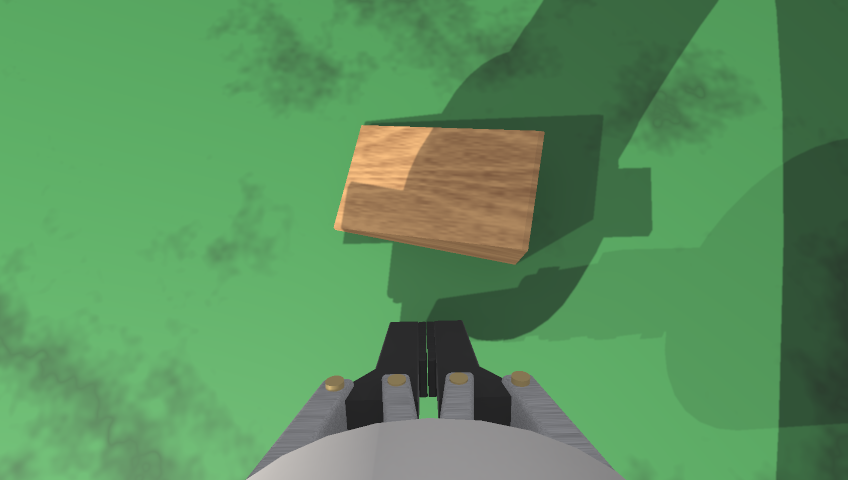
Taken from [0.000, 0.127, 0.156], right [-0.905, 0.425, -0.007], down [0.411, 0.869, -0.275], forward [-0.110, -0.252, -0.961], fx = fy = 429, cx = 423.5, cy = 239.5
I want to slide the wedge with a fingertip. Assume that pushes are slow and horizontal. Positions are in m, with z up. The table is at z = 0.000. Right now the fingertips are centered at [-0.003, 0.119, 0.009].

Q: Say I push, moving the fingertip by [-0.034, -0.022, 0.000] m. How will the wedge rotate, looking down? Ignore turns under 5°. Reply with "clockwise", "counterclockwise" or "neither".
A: counterclockwise

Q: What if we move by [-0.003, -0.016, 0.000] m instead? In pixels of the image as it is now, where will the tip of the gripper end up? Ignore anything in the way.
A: [414, 291]
